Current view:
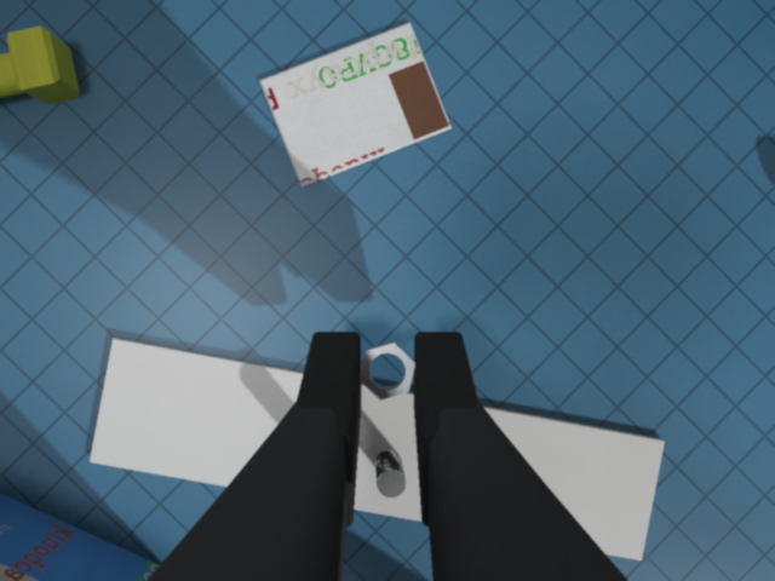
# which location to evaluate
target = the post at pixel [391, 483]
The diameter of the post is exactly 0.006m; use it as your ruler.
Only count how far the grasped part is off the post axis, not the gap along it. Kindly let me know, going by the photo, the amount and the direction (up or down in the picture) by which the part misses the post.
Up, 23.3 mm
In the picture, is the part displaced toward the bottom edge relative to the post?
No
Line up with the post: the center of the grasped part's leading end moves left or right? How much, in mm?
Right, 1.0 mm
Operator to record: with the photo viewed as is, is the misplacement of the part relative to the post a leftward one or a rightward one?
Leftward
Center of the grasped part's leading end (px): [387, 368]
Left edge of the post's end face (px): [376, 483]
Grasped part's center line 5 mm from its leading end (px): [387, 371]
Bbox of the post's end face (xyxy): [376, 469, 406, 497]
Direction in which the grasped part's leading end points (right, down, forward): [0.00, -0.01, 1.00]
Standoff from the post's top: 2.8 mm
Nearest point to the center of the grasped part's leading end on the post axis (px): [392, 487]
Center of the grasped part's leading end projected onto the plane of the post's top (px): [386, 366]
